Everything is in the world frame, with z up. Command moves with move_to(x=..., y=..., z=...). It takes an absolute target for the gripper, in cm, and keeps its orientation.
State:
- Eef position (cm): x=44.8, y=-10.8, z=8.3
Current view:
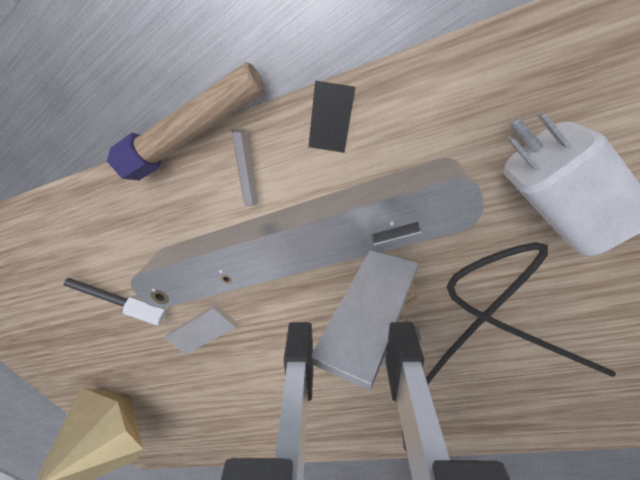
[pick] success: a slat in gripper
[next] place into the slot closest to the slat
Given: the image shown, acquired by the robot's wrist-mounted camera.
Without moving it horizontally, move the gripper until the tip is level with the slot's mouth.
move_to(x=44.8, y=-10.8, z=7.1)
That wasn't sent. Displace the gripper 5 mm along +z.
move_to(x=44.8, y=-10.8, z=8.8)
